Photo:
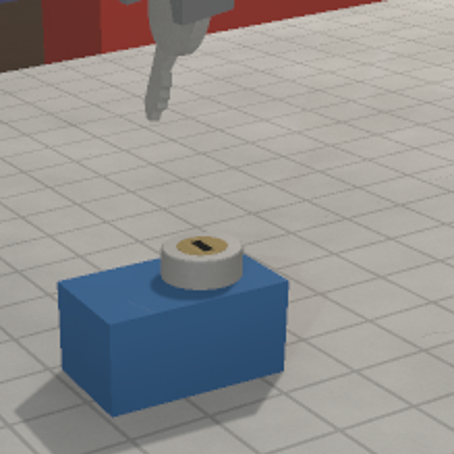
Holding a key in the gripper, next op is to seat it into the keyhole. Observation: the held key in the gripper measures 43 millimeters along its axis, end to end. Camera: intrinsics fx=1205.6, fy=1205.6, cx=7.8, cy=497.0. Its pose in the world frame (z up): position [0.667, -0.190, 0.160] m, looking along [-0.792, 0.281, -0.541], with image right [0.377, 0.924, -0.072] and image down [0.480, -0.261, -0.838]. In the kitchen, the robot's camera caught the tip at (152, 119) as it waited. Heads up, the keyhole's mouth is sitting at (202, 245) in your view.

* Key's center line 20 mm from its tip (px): (169, 43)
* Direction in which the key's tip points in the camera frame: [-0.13, 0.73, 0.67]
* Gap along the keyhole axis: 34.6 mm
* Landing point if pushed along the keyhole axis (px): (153, 246)

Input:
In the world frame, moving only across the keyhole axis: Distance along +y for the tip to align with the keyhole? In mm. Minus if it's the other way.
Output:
11.1

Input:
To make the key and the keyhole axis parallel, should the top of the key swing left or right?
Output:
Left

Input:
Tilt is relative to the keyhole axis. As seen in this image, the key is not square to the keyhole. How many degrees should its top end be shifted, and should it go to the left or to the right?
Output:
13 degrees, to the left

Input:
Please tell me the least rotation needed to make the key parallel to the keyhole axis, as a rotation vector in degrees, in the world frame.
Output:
[7, -13, 0]

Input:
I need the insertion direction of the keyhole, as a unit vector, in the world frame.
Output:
[0.00, 0.00, -1.00]

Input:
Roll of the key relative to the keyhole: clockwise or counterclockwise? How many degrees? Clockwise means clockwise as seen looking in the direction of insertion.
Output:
Unclear from this view: probably between 30 degrees clockwise and 2 degrees counterclockwise. A closer look or another angle would help.

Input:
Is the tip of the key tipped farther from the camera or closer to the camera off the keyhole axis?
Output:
Farther

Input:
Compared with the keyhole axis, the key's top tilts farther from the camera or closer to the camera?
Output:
Closer
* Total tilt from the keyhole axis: 15 degrees
